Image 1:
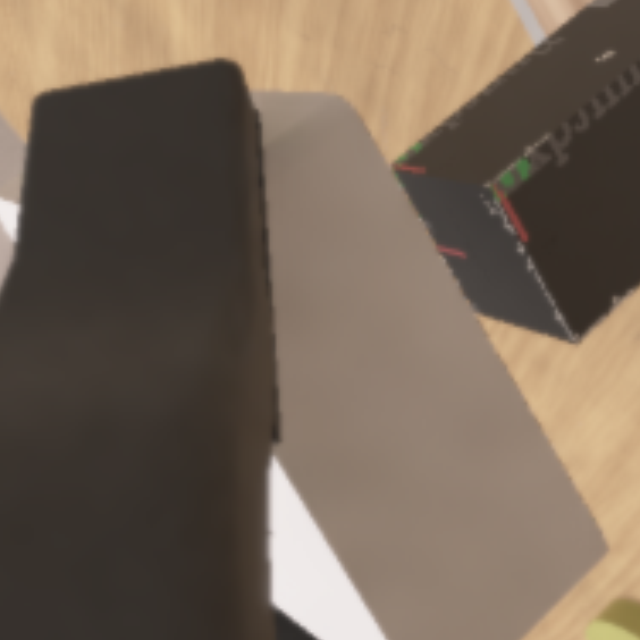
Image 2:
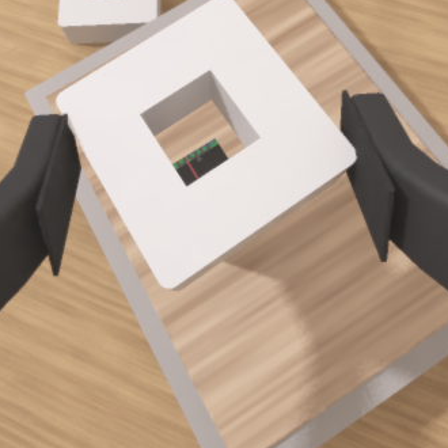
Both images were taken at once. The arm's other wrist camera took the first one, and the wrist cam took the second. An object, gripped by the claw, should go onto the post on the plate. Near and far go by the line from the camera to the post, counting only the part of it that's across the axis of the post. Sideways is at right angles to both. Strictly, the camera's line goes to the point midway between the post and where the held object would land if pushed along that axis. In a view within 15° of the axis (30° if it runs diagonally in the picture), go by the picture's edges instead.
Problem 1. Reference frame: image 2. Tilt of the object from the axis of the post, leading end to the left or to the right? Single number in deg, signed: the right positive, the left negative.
0

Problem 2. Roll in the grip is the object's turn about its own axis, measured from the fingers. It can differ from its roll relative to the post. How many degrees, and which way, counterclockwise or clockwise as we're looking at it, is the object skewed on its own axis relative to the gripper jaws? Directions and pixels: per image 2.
30 degrees counterclockwise

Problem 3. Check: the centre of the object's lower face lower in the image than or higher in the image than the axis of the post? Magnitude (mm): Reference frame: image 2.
Higher, 6.3 mm

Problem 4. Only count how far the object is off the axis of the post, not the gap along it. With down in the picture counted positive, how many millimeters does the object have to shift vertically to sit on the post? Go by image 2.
6.3 mm

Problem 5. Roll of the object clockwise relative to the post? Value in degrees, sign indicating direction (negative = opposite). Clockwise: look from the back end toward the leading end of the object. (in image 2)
-2

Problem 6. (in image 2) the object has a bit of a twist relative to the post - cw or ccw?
ccw
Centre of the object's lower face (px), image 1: (347, 289)
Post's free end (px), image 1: (476, 252)
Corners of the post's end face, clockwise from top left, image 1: (384, 168), (489, 186), (577, 345), (464, 310)
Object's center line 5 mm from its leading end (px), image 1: (309, 320)
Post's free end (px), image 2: (204, 184)
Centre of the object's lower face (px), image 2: (201, 149)
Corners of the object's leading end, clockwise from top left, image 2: (73, 124), (225, 29), (341, 178), (173, 295)
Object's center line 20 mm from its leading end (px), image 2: (199, 126)
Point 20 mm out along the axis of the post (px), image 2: (202, 168)
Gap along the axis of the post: 11.3 mm
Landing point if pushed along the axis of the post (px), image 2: (202, 160)
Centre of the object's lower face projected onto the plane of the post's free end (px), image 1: (429, 220)

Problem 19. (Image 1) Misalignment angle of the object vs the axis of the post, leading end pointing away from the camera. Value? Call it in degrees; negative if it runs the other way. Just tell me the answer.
0

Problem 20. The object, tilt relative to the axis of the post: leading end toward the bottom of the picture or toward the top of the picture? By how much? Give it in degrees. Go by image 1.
0 degrees
